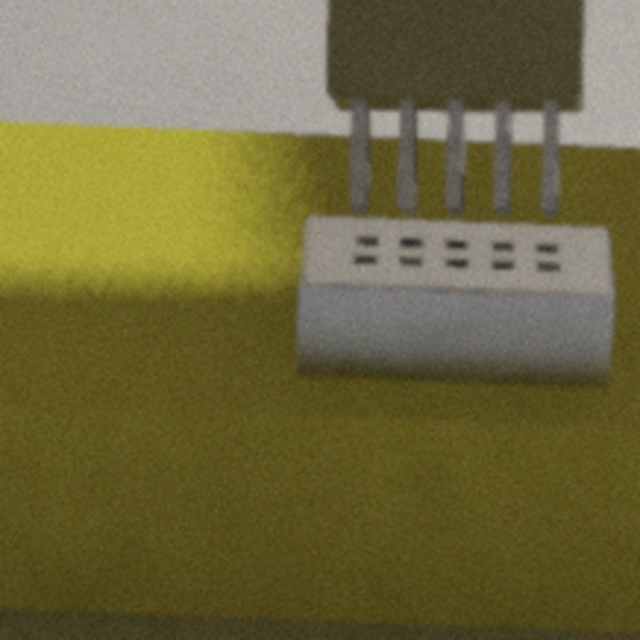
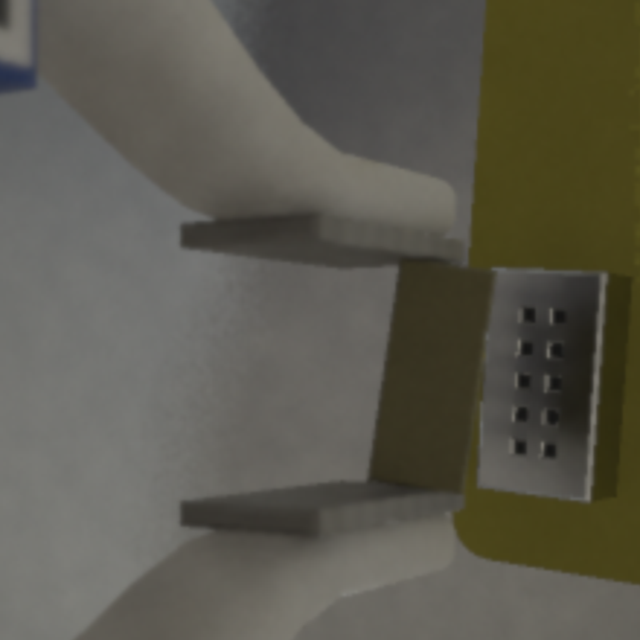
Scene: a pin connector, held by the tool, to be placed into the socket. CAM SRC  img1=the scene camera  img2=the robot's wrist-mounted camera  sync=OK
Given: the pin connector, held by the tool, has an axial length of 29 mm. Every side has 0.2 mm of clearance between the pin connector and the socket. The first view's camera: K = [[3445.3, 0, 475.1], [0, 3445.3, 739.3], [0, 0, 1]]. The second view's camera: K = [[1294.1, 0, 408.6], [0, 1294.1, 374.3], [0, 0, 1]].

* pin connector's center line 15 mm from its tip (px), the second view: (432, 373)
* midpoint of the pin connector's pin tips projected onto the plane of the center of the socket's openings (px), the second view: (464, 371)
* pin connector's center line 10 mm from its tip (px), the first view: (456, 73)
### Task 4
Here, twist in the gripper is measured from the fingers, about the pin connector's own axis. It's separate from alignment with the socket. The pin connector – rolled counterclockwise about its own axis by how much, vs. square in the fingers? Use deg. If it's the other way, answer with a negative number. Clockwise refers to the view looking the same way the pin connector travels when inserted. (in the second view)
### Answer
-9
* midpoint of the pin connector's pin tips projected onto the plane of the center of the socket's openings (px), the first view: (450, 300)
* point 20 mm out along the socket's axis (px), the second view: (446, 383)
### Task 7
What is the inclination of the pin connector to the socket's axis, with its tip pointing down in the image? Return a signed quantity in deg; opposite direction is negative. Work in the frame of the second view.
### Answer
-1
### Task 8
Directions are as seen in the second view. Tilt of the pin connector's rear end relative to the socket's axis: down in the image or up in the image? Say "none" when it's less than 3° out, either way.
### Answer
none
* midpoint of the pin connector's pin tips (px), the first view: (454, 210)
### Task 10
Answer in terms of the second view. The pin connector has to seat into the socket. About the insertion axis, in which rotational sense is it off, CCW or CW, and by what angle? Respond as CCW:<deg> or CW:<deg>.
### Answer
CW:4
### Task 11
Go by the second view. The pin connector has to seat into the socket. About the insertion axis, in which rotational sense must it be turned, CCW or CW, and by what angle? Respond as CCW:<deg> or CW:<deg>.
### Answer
CCW:4
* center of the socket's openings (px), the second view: (538, 382)
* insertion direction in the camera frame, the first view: [-0.05, 0.85, 0.52]
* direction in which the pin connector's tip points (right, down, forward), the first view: [-0.01, 1.00, 0.04]
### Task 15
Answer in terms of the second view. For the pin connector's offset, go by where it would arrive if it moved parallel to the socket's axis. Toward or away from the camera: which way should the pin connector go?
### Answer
Toward the camera
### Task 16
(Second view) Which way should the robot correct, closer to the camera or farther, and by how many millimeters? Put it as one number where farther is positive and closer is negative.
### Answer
-9 mm
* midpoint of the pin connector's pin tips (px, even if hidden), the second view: (432, 371)
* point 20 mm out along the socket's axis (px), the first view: (468, 2)
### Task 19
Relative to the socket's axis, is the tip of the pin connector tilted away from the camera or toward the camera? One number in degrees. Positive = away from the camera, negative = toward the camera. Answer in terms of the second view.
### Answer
29
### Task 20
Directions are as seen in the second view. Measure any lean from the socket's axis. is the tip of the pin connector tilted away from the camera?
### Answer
yes
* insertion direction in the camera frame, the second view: [0.50, 0.00, 0.86]
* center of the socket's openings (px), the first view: (457, 253)
